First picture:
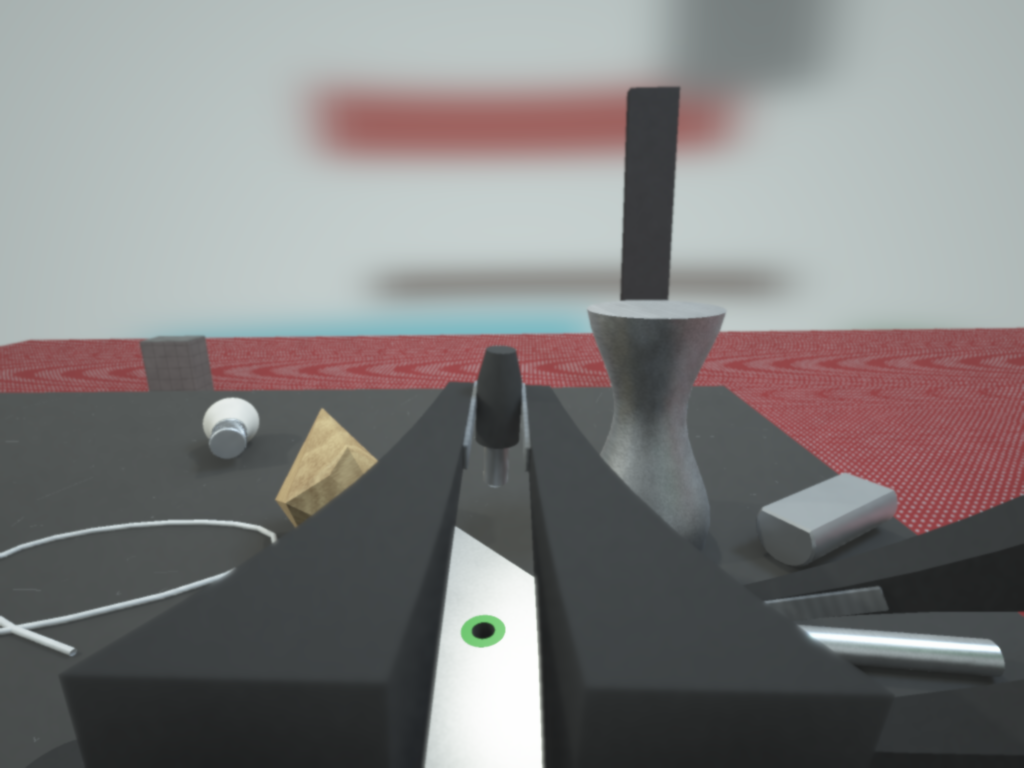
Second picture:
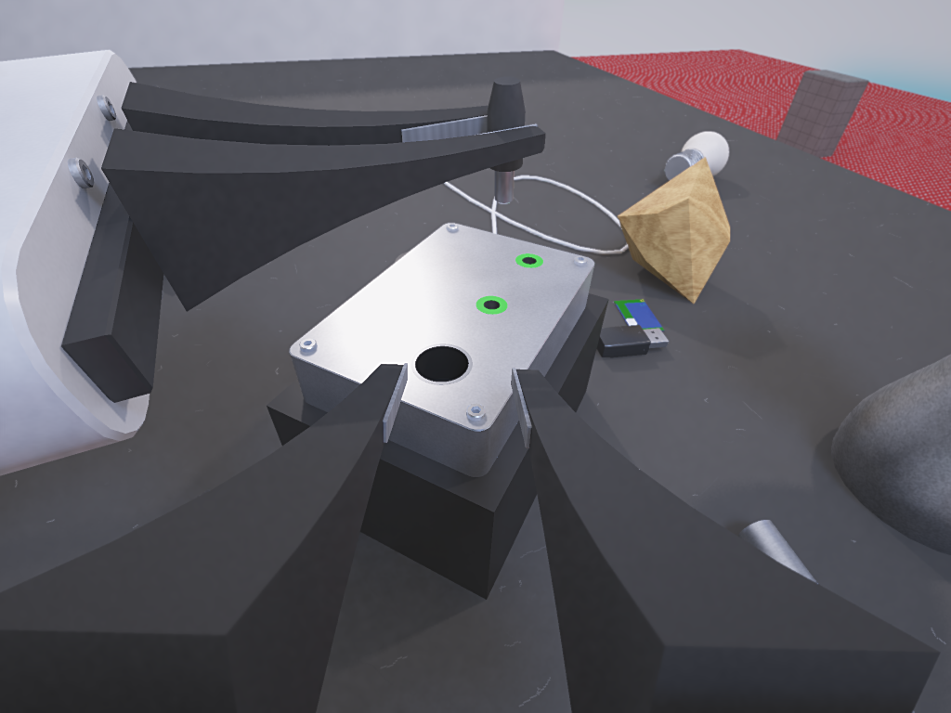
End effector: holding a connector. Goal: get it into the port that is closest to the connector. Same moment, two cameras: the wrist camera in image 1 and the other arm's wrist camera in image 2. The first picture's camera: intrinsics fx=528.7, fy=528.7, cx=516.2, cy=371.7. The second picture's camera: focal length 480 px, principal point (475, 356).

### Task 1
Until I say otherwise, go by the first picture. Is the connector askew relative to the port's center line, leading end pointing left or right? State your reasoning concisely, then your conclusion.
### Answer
Leading end at (495, 482)
30 mm back along its center line: (500, 356)
If it were straight, that would be at (491, 354)
The difference has a component of 8.7 px right
At about 4.73 px/mm, that's 8.7 / 4.73 = 1.8 mm
Its top leans asin(1.8 / 30) = 3° that way, so its leading end points left
So: left

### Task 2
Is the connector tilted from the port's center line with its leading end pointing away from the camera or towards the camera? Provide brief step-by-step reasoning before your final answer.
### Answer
Leading end at (495, 482)
30 mm back along its center line: (500, 356)
If it were straight, that would be at (491, 354)
The difference has a component of 2.2 px towards the camera
At about 1.05 px/mm, that's 2.2 / 1.05 = 2.1 mm
Its top leans asin(2.1 / 30) = 4° that way, so its leading end points away from the camera
So: away
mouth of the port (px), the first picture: (483, 630)
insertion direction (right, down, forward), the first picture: [0.02, 0.97, 0.25]
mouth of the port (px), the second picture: (491, 304)
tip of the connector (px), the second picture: (503, 201)
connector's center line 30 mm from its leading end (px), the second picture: (506, 87)
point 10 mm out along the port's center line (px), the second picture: (493, 280)
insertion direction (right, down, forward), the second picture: [-0.02, 0.75, 0.66]
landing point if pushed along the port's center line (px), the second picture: (496, 311)
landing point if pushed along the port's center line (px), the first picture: (499, 629)
